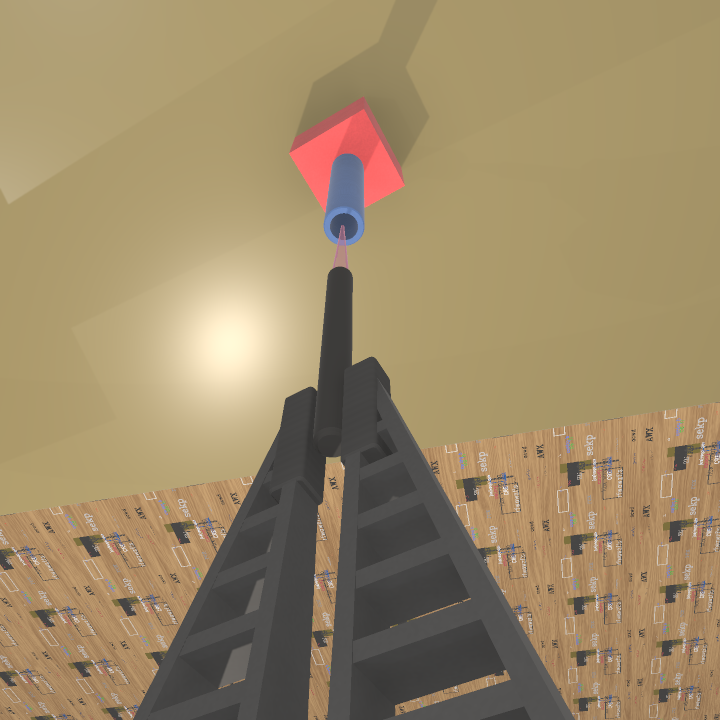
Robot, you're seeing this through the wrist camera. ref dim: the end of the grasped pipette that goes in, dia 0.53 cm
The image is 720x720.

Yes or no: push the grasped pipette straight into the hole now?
Yes. It's lined up and straight, so guide it straight in.
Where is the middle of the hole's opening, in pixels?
(344,226)
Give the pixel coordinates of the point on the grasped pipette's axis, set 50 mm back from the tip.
(339,288)
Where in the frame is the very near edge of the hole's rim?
(344,213)
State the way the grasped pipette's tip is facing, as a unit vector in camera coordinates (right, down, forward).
[-0.01, -0.52, 0.85]
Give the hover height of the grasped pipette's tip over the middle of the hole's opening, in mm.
1 mm
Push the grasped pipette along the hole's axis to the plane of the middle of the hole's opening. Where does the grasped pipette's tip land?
(342,224)
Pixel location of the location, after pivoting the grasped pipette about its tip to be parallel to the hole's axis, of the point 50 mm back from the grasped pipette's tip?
(338,290)
